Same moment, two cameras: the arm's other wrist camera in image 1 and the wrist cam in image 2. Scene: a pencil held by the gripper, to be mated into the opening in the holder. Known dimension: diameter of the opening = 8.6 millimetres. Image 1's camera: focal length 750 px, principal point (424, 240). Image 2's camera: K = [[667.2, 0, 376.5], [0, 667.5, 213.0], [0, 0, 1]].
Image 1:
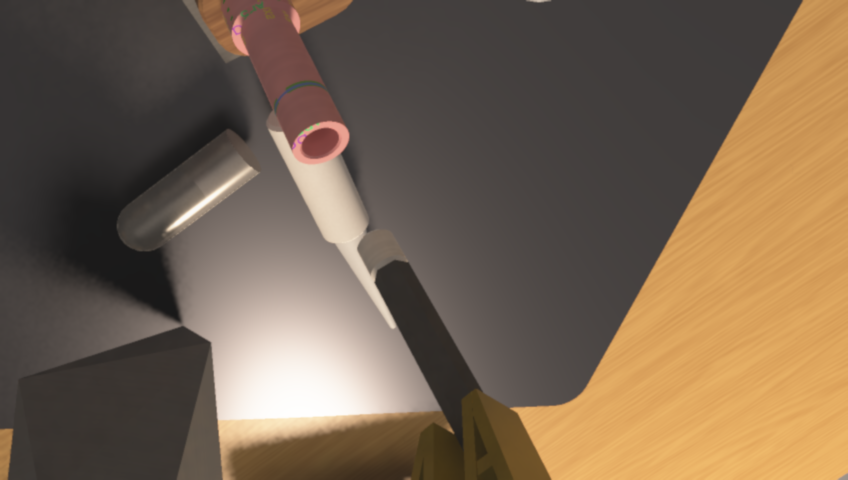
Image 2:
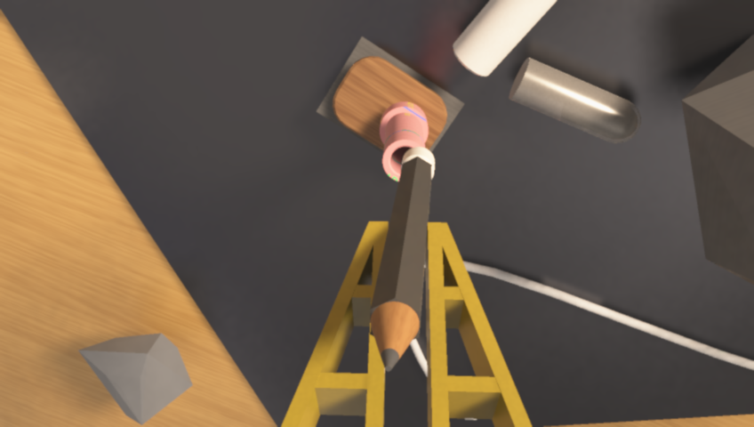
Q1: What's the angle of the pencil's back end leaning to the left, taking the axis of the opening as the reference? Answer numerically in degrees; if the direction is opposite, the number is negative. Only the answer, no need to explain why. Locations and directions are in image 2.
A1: 4
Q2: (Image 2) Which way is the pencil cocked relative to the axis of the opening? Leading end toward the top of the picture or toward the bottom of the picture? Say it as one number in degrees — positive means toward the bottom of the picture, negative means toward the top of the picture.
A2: -1
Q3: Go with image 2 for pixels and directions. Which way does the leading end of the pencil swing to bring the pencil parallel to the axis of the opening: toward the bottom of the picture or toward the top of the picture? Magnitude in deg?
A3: 1° down
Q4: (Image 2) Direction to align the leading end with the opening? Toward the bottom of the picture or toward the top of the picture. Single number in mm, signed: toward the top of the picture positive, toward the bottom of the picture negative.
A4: -6.4
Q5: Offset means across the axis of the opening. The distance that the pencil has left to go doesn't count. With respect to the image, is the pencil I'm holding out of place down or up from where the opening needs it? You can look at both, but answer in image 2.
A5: up
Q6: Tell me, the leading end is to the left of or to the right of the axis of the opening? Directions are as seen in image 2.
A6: Right
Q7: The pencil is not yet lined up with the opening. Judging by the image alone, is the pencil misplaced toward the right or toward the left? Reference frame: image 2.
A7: Toward the right
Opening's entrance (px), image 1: (321, 143)
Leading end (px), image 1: (373, 239)
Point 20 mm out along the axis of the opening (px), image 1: (354, 213)
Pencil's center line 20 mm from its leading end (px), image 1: (414, 314)
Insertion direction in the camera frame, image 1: [-0.40, -0.77, 0.50]
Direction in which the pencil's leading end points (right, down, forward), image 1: [-0.43, -0.72, 0.54]
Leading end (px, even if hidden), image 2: (418, 161)
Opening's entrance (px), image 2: (404, 161)
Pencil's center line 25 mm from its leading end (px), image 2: (413, 193)
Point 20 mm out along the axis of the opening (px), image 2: (405, 181)
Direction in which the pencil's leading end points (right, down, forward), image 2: [0.10, -0.36, 0.93]
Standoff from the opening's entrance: 23.1 mm
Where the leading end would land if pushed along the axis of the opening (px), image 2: (416, 139)
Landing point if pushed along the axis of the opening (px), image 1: (334, 159)
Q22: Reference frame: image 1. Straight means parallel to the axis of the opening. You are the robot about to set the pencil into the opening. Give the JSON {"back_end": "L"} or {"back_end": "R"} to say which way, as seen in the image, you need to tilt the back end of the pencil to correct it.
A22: {"back_end": "L"}
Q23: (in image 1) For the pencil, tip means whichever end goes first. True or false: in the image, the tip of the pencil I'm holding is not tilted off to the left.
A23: False
